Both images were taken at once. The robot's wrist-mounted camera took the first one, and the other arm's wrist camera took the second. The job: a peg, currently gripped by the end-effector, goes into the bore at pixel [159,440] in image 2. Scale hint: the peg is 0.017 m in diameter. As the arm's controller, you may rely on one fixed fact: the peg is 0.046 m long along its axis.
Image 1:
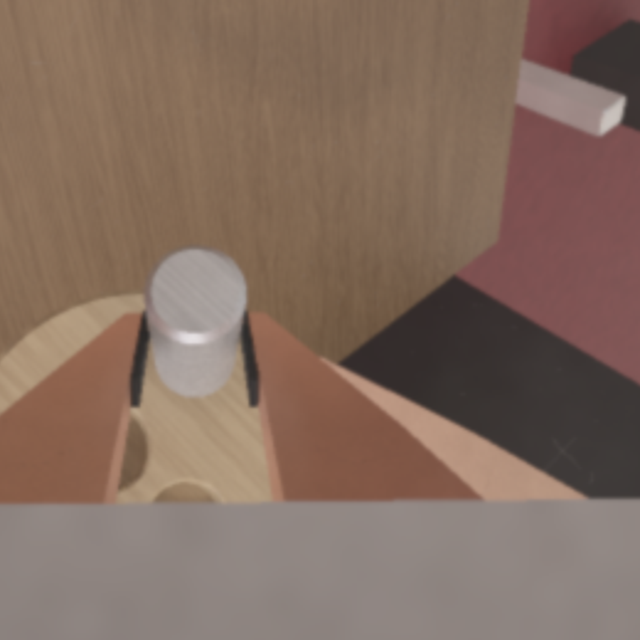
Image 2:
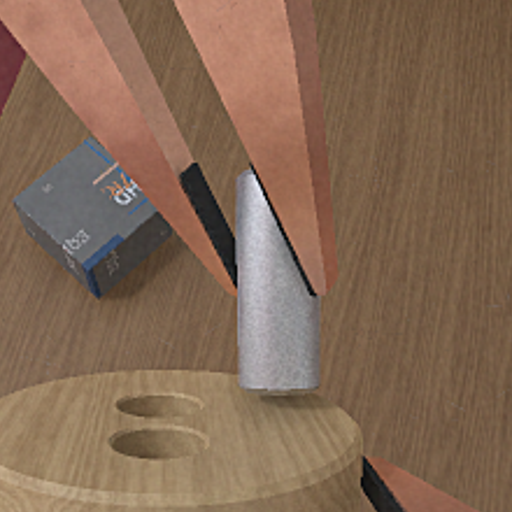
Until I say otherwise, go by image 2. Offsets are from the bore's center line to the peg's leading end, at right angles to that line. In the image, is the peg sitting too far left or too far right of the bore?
Right
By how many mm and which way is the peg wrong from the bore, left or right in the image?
23 mm right
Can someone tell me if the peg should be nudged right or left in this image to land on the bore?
It should be nudged left.
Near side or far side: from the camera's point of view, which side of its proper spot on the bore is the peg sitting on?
Far side
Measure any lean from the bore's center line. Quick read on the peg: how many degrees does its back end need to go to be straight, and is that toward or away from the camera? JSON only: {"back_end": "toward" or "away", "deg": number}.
{"back_end": "toward", "deg": 9}
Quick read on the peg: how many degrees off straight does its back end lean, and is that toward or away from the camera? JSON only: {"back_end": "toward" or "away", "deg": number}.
{"back_end": "away", "deg": 9}
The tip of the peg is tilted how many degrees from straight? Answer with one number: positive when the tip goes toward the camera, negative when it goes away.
+9°
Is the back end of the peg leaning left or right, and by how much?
Left, 2°
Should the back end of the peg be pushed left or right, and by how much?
Right, 2°
